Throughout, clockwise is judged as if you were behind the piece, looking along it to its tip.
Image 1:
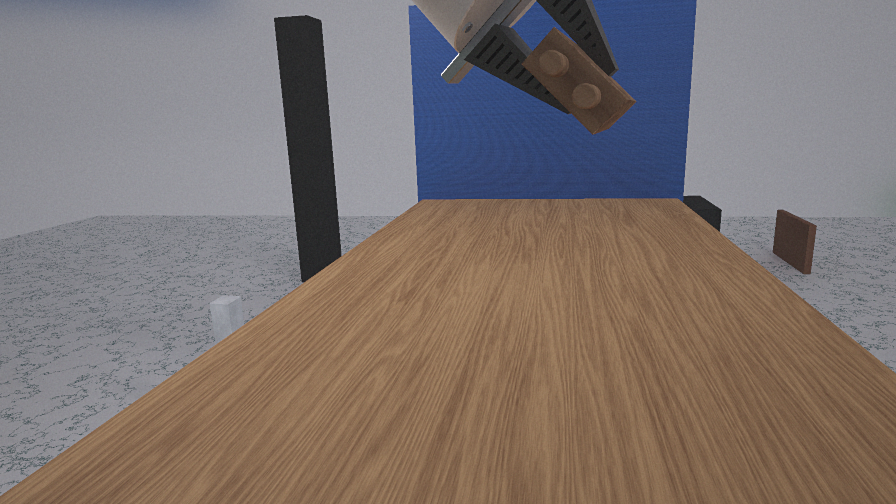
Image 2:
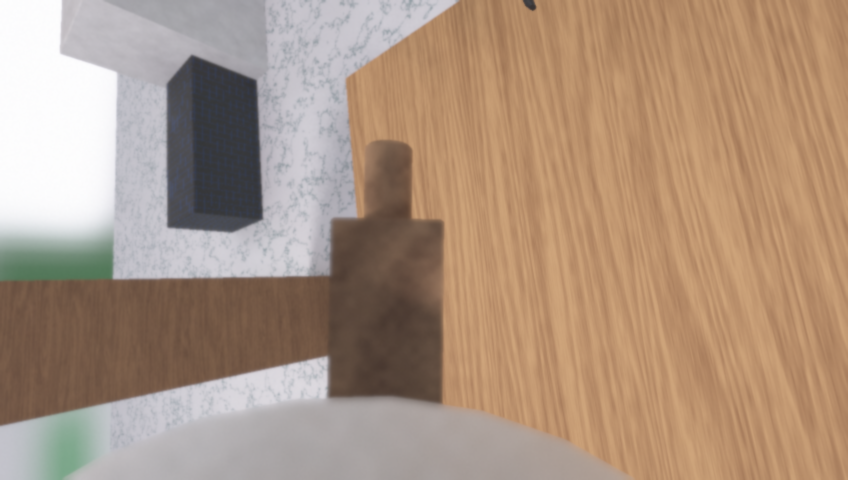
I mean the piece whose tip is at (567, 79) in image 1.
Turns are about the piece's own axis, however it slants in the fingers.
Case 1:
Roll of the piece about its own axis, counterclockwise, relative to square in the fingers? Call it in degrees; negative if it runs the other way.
-3
